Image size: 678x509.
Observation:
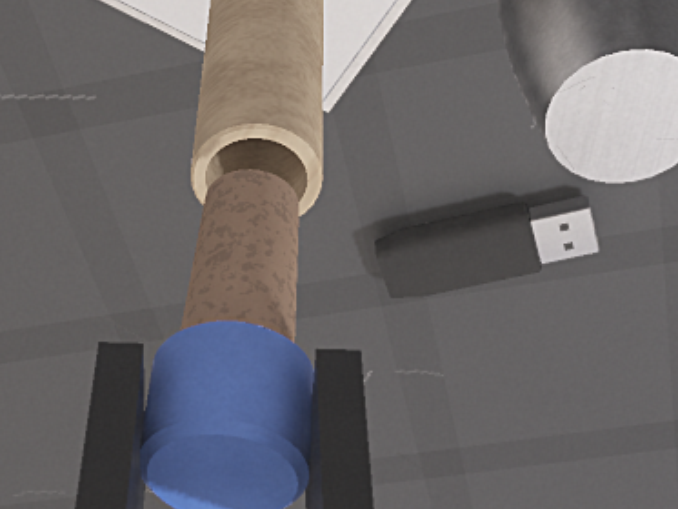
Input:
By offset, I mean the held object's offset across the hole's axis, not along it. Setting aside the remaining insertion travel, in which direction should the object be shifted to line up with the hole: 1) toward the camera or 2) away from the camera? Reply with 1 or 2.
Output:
2
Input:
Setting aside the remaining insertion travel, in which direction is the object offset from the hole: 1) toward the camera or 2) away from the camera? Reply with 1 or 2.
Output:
1
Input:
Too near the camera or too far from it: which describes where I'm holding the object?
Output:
Too near the camera.
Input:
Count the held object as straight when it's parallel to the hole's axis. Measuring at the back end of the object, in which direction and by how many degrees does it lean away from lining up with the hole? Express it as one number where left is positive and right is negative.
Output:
+2°
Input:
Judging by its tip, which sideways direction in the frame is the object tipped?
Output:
Right
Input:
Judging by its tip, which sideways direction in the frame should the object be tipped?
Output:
Left
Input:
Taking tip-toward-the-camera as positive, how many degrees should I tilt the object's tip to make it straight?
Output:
-5 degrees
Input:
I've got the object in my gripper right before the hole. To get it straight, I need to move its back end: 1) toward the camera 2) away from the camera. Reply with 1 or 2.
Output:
1
